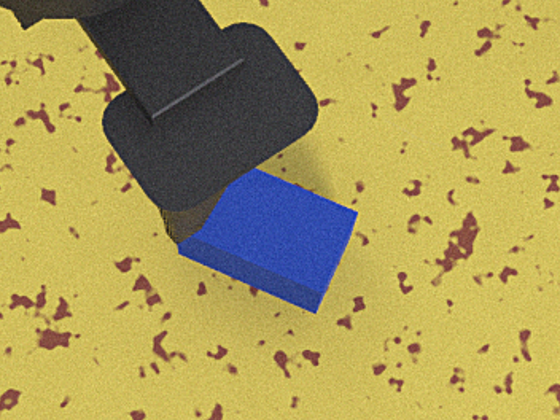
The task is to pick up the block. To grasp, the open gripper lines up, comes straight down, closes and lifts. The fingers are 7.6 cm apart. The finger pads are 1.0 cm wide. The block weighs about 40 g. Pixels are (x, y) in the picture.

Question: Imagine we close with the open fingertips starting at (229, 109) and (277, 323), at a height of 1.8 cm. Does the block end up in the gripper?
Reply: Yes
